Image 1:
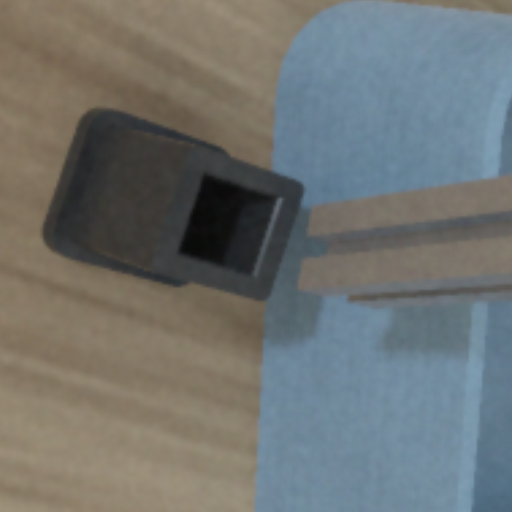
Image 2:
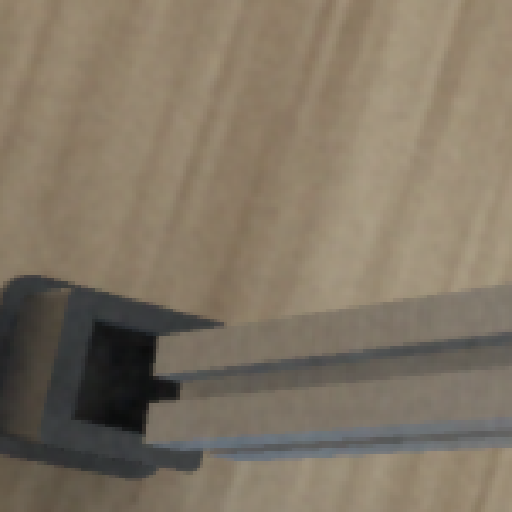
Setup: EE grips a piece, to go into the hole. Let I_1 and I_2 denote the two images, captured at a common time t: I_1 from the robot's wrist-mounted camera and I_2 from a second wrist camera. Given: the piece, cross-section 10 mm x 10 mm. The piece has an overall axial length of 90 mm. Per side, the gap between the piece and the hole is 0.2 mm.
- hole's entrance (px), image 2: (136, 381)
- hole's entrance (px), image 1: (230, 225)
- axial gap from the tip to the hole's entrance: 22 mm
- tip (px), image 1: (344, 258)
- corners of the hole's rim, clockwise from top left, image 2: (95, 320), (197, 345), (176, 440), (74, 419)
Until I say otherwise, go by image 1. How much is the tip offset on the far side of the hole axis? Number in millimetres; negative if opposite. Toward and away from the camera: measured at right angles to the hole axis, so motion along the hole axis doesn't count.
1
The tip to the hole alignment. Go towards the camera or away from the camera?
towards
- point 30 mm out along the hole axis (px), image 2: (229, 386)
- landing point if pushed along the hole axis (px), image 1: (241, 227)
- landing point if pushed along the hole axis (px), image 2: (135, 395)
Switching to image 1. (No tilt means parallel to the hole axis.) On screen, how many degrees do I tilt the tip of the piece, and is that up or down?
11.7°, up
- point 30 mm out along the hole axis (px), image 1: (372, 267)
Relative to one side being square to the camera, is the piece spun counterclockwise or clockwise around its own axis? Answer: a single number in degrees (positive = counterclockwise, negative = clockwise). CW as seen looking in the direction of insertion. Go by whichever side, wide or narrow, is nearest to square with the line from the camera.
-19.4
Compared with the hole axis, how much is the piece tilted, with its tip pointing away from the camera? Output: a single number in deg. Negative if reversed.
6.9
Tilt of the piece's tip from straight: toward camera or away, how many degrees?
Away, 6.9°
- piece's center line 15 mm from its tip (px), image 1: (415, 250)
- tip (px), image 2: (201, 400)
